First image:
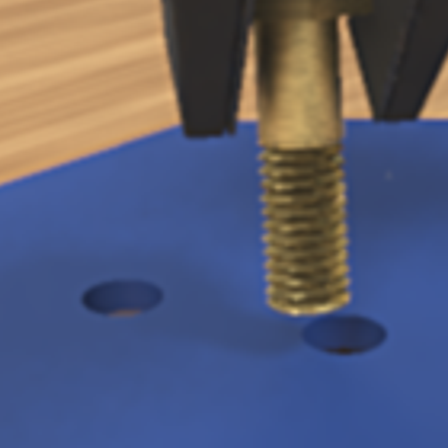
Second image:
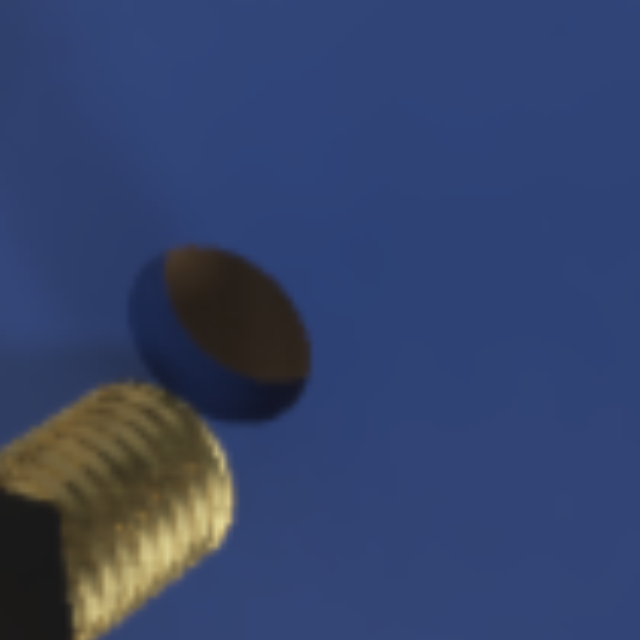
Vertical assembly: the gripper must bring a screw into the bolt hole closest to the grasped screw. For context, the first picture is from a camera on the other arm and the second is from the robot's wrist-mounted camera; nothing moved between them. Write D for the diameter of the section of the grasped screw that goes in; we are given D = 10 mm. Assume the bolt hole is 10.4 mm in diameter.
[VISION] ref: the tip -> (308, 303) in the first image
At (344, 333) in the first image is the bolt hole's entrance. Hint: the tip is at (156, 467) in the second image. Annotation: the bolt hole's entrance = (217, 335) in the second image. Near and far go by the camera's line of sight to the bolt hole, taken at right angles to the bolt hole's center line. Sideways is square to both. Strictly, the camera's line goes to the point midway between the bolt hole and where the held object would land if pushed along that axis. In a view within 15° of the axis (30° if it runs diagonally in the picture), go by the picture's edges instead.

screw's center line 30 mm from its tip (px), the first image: (296, 45)
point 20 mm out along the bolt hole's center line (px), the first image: (346, 180)
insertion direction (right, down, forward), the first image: [-0.01, 0.89, 0.46]
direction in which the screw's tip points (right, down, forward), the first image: [0.03, 0.95, 0.31]
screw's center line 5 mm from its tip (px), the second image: (101, 505)
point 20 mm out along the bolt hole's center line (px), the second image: (42, 535)
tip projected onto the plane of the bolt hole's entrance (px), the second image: (200, 414)
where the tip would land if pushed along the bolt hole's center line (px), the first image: (308, 345)

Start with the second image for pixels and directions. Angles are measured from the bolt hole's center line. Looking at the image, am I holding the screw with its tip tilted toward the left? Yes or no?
No

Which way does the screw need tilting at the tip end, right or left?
Left

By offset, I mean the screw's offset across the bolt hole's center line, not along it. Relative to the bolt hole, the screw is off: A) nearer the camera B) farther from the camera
B

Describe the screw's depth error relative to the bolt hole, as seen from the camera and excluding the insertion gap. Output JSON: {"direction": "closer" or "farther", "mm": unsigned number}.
{"direction": "farther", "mm": 5}
